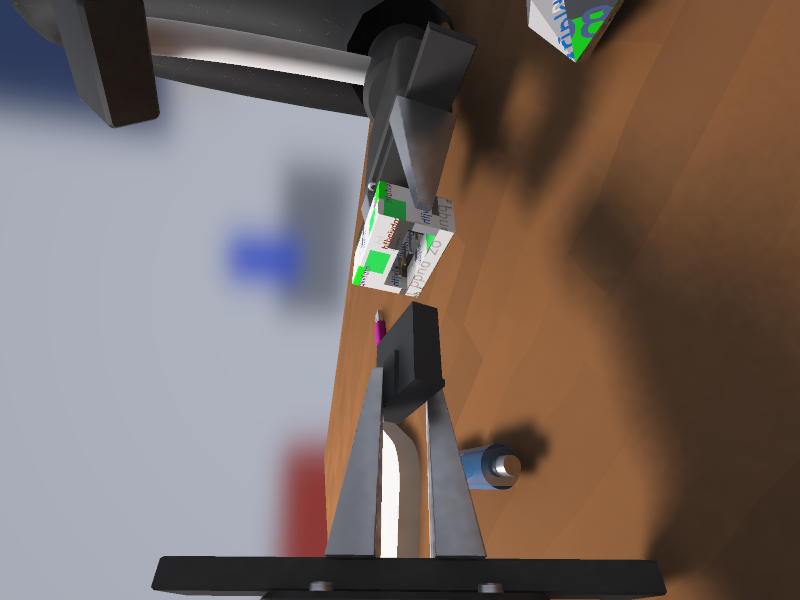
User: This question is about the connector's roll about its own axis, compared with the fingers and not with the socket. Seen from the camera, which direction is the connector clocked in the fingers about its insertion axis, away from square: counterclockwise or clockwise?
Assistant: clockwise
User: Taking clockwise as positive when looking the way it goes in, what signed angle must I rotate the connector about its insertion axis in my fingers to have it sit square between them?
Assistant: -26°
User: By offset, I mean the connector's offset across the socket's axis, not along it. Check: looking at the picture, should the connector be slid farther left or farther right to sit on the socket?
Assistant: Farther right
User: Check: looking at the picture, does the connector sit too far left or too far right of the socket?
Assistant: Too far left
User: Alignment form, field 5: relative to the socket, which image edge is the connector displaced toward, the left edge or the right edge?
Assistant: Left edge
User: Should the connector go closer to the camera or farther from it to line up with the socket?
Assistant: Closer
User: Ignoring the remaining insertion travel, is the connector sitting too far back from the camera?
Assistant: Yes.
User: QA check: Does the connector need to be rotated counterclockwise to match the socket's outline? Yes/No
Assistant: Yes
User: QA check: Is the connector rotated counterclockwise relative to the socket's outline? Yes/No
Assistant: No
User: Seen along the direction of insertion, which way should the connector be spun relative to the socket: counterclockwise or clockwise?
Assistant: It should be spun counterclockwise.
